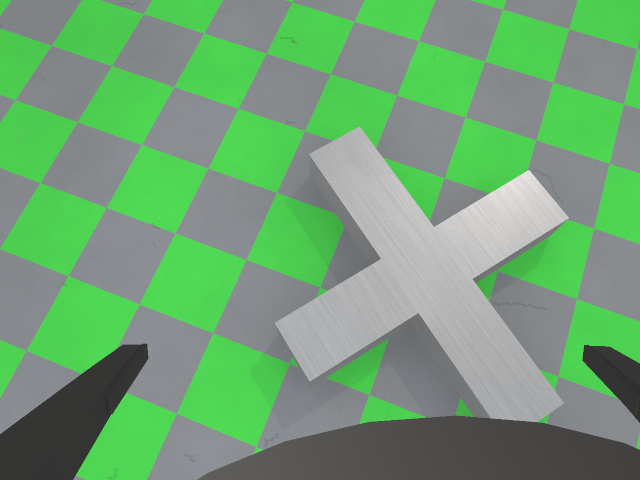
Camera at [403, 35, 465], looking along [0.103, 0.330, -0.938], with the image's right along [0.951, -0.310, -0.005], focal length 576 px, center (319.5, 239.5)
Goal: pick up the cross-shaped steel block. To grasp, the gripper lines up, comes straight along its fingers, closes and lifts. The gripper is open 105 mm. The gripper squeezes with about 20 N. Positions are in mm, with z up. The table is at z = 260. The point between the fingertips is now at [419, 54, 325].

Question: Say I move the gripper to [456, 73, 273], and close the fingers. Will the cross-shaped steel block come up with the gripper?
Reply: No.
